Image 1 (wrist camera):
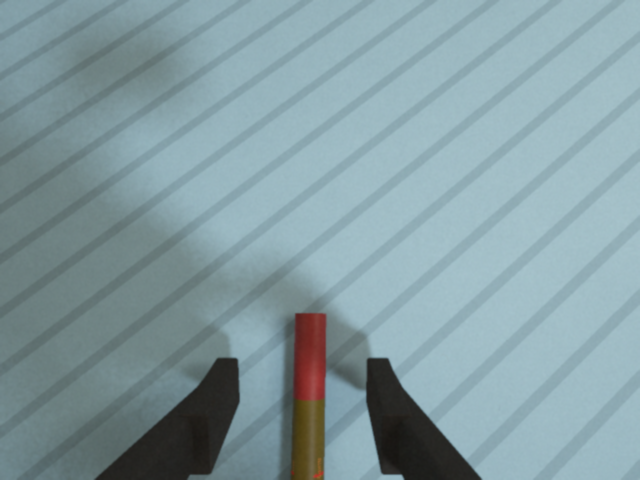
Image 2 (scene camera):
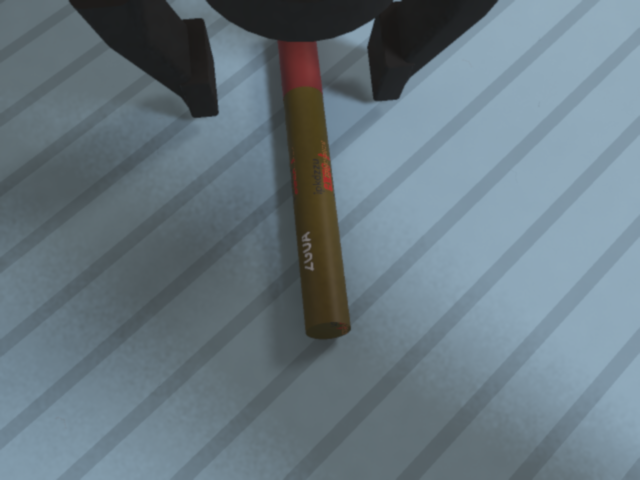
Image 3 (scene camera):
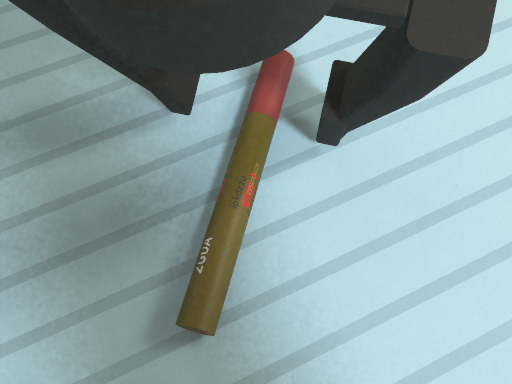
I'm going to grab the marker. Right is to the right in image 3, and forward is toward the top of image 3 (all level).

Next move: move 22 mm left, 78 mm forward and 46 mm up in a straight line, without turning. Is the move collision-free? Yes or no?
Yes
